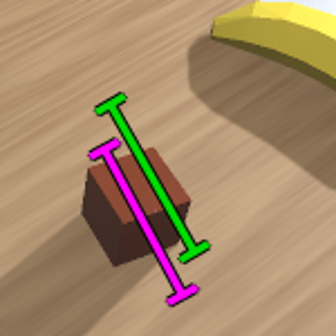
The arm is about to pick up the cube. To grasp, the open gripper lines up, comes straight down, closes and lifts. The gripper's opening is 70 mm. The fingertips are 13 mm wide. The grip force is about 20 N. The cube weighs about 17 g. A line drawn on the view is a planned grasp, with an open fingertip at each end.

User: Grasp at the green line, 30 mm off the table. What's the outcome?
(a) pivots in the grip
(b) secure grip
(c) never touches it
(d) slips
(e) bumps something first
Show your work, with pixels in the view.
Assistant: Open fingertips: (110, 104) and (194, 251)
Way in: clear.
Between the pads: nothing. They close 3 mm short of it.
Answer: c
